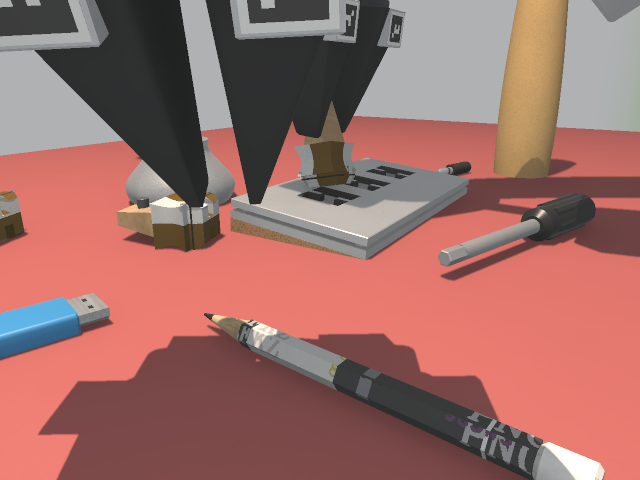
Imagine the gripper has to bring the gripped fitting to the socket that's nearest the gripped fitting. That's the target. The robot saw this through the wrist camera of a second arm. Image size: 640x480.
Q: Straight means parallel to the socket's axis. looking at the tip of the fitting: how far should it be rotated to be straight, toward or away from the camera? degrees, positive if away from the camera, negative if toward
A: +16.2°

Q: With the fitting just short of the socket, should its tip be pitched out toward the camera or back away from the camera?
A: Back away from the camera

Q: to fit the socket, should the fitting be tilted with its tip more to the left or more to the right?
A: left

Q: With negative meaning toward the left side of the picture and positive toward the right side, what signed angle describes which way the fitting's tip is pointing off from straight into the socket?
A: +11.3°

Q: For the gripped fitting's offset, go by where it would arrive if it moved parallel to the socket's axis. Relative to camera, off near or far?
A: Far

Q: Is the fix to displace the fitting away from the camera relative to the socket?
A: No

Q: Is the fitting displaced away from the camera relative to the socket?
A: Yes
